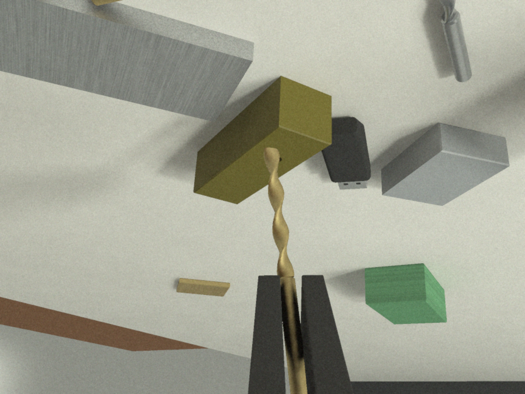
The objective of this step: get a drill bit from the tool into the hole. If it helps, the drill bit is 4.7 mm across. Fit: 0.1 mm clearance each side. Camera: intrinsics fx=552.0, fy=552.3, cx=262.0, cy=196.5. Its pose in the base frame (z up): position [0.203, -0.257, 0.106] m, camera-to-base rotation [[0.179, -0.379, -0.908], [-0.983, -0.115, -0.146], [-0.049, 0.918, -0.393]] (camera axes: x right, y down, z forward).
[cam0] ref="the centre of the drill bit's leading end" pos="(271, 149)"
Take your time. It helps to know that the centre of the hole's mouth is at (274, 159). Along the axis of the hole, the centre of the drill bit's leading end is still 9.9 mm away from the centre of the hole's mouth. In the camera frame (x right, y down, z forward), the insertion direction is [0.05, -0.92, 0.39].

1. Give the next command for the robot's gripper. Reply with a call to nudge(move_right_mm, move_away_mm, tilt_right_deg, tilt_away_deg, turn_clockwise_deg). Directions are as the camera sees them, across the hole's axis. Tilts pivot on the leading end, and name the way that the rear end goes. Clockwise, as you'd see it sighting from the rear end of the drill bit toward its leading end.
nudge(1.4, 25.6, -9, -2, 0)
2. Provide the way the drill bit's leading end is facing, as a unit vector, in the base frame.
[0.01, 0.15, -0.99]
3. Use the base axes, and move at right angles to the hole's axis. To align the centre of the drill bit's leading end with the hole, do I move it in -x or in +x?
-x
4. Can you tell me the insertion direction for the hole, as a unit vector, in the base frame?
[0.00, 0.00, -1.00]
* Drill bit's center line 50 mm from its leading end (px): (290, 318)
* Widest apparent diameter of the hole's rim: 14 px
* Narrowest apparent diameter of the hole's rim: 6 px
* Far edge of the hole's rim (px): (274, 162)
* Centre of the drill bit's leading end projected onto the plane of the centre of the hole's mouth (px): (272, 120)
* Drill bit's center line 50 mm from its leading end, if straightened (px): (262, 318)
